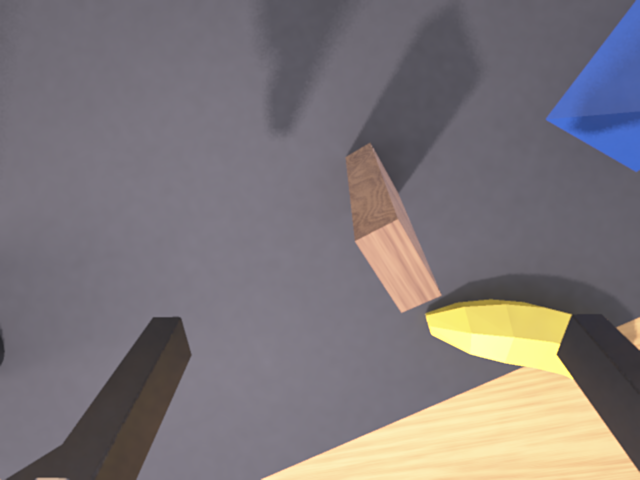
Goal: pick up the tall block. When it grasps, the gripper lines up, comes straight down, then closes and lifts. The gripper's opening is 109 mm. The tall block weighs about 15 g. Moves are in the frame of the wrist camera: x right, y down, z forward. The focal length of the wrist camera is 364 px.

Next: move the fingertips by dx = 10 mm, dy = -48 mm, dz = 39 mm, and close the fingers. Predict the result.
It's held firmly, and lifts cleanly.
